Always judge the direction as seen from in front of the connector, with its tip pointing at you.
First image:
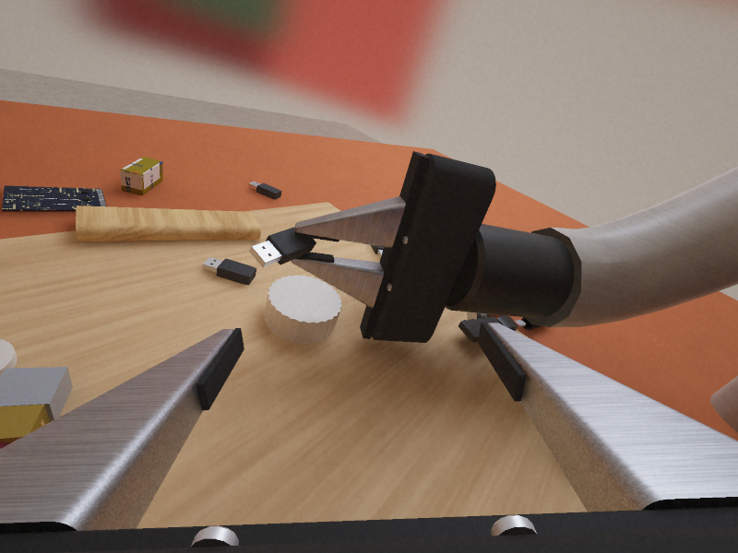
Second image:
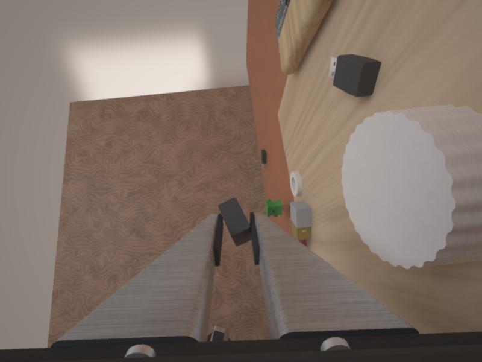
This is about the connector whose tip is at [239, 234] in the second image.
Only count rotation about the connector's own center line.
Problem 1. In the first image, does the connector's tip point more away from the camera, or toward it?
toward
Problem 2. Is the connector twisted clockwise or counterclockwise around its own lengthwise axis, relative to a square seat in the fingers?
clockwise
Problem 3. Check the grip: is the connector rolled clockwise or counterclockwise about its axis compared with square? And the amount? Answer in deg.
24 degrees clockwise
